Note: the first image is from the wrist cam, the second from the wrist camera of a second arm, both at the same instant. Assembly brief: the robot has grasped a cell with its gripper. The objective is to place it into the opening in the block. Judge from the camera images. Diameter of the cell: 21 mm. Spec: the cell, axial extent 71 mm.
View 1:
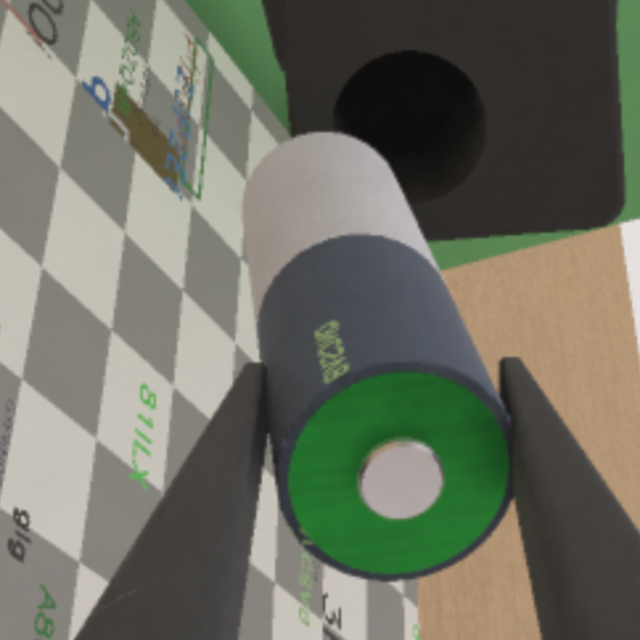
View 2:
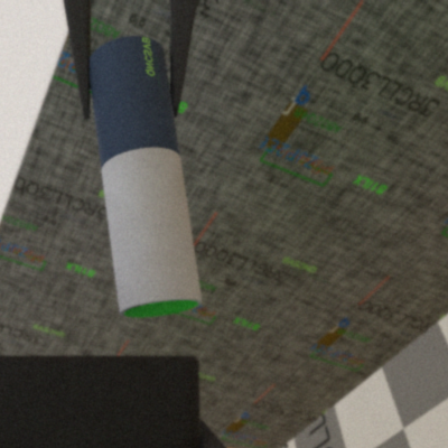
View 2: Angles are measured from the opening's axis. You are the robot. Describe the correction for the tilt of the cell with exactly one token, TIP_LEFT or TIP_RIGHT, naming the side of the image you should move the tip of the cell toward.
TIP_LEFT

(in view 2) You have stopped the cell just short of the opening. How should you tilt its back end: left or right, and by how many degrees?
Right, 7°

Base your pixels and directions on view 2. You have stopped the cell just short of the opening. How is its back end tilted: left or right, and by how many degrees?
Left, 7°

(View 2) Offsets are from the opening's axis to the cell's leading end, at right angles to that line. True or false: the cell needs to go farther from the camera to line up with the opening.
False

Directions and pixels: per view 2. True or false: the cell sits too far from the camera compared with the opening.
True

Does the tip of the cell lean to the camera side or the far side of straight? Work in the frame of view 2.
It leans to the camera side, by 6°.

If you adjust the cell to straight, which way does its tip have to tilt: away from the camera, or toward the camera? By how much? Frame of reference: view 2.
Away from the camera, 6 degrees

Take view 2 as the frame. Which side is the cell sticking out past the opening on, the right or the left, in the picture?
right
